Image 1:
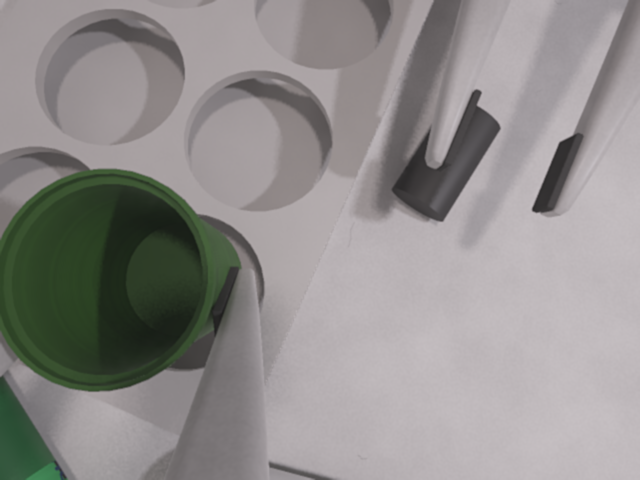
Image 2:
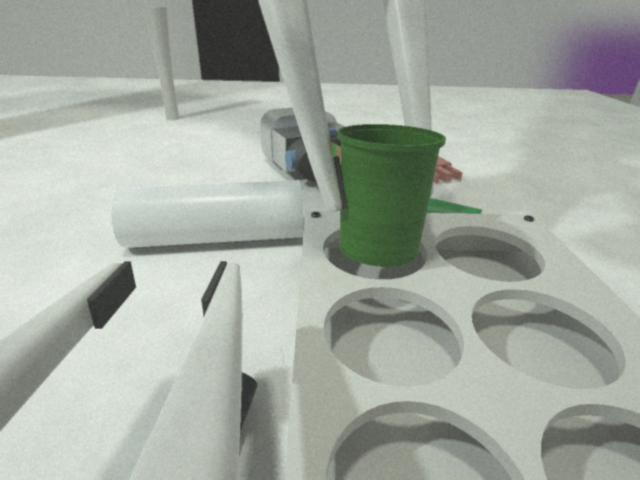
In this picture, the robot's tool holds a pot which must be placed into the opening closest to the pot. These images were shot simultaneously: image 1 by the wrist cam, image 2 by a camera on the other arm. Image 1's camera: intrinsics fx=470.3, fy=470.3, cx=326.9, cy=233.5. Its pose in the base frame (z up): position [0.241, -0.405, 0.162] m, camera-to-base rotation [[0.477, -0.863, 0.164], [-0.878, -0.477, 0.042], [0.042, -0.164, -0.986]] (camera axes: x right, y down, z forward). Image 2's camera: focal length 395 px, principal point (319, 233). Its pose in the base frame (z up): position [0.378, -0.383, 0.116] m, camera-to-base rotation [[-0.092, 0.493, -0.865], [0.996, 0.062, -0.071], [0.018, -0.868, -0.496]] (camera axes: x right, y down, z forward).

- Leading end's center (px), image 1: (183, 279)
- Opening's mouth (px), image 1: (185, 290)
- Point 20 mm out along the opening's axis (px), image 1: (164, 286)
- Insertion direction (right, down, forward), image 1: [-0.04, 0.16, 0.99]
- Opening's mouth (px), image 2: (374, 248)
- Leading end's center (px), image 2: (378, 247)
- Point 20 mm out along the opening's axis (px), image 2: (378, 207)
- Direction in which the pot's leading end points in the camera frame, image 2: [-0.03, 0.90, 0.43]
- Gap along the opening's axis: 3 mm
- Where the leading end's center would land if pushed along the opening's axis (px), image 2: (378, 252)
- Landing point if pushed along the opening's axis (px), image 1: (185, 279)

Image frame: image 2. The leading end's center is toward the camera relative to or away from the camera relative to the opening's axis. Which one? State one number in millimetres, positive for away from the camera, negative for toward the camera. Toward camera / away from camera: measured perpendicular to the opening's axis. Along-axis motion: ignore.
-3

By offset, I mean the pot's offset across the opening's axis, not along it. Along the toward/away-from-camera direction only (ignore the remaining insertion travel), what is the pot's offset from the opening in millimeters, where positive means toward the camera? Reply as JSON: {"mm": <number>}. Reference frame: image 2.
{"mm": 3}

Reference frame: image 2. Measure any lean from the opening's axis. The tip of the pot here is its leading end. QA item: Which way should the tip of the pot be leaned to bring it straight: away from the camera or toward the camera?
The tip should be leaned 4° away from the camera.

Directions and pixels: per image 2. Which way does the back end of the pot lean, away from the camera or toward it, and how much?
Away from the camera, 4 degrees.
